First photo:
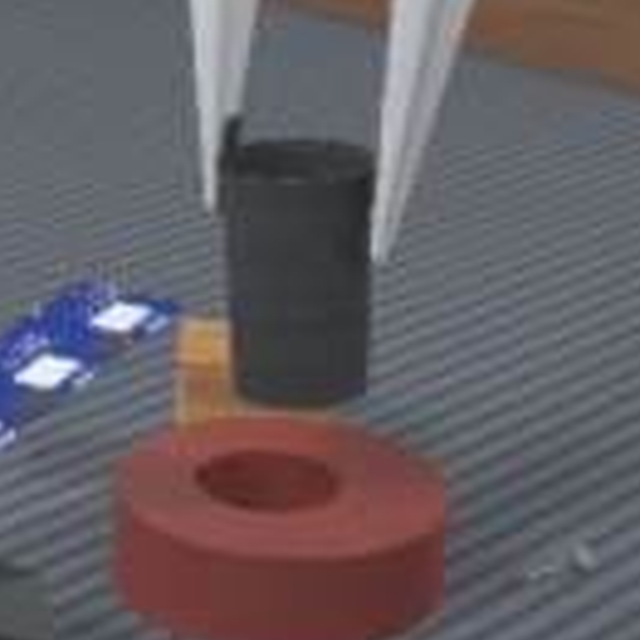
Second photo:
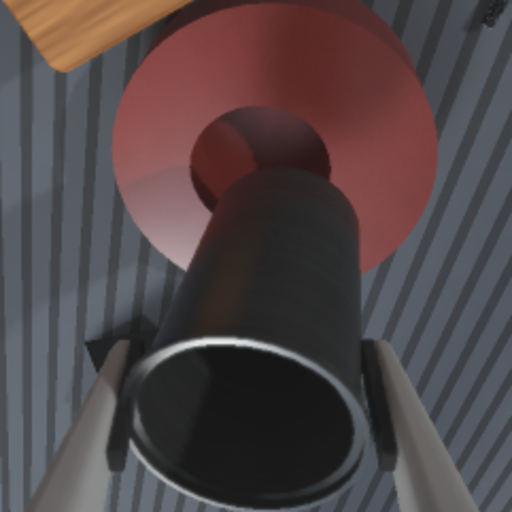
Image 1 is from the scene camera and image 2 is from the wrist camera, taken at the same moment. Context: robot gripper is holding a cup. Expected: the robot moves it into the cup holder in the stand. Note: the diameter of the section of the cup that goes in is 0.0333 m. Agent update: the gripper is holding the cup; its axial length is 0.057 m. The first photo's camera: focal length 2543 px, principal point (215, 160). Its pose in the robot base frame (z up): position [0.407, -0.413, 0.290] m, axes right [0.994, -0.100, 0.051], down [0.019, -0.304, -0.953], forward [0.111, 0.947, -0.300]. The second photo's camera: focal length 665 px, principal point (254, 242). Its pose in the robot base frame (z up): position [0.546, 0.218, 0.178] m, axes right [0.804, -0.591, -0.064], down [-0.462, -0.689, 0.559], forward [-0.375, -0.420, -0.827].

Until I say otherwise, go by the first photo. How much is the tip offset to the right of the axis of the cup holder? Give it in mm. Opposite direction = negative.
6.2

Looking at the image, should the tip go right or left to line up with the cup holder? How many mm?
left, 6.2 mm
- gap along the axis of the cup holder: 27.6 mm
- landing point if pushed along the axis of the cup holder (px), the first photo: (293, 489)
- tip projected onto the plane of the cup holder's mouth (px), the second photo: (288, 174)
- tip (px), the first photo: (300, 386)
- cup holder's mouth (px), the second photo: (259, 172)

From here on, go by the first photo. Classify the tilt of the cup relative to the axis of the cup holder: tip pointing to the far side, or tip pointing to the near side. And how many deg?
near side, 3°

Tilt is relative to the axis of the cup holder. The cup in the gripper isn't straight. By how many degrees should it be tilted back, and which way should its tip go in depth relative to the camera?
3°, tip away from the camera
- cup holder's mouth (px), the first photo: (268, 480)
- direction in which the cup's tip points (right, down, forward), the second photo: [0.15, -0.55, 0.82]
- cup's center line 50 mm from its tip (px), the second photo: (249, 399)
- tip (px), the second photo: (285, 233)
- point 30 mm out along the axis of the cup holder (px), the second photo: (252, 236)
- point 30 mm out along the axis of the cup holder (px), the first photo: (276, 369)
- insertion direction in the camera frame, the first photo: [-0.05, 0.95, 0.30]
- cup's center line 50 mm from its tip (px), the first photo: (297, 188)

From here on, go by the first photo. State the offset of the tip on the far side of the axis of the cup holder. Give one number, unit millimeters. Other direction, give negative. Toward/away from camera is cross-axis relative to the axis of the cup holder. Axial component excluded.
-3.8

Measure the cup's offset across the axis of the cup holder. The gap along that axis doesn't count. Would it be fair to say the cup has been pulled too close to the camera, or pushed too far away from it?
pulled

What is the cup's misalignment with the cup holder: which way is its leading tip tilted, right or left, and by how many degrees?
Right, 5 degrees
